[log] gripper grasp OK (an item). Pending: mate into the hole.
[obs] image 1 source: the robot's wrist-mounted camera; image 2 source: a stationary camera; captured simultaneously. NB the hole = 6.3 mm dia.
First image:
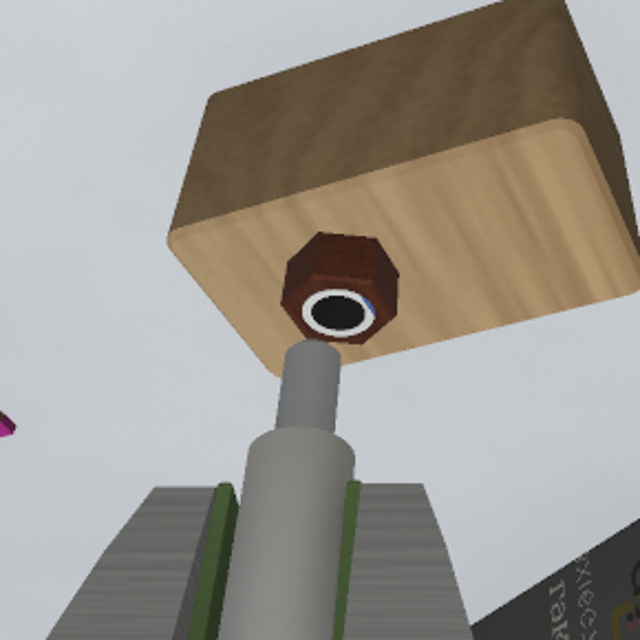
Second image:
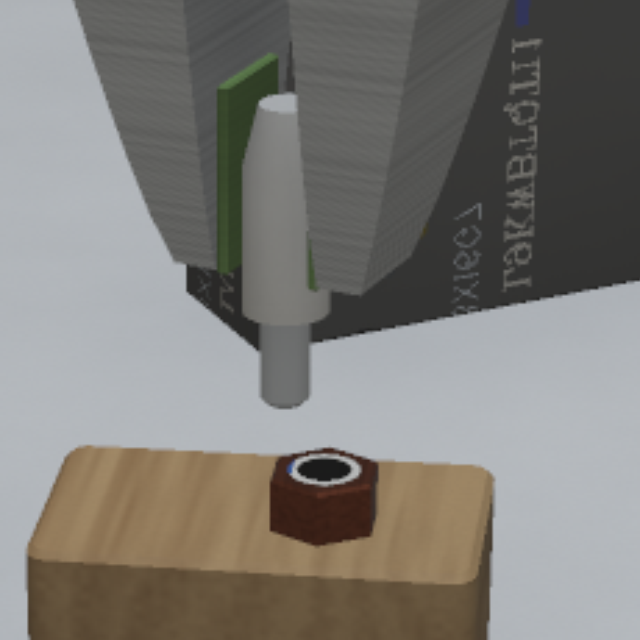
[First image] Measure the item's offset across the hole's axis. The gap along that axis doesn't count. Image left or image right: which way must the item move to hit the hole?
Image right
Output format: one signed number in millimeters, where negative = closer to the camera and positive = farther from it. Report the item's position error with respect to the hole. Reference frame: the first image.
-10.3
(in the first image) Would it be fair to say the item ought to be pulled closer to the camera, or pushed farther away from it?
pushed
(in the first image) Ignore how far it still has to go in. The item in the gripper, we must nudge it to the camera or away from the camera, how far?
Away from the camera, 10.3 mm.
